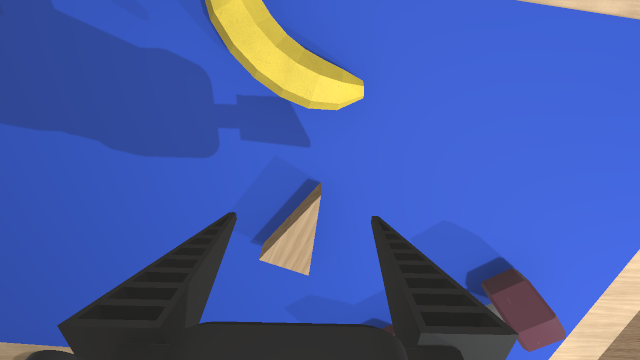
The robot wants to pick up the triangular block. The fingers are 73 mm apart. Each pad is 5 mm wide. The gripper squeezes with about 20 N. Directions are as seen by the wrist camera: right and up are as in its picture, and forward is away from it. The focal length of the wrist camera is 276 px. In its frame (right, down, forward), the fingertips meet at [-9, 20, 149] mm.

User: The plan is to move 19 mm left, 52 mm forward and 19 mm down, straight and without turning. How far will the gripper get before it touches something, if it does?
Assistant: All the way

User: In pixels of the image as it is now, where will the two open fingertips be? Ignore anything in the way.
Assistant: [231, 232] and [331, 234]

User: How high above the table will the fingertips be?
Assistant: 38 mm
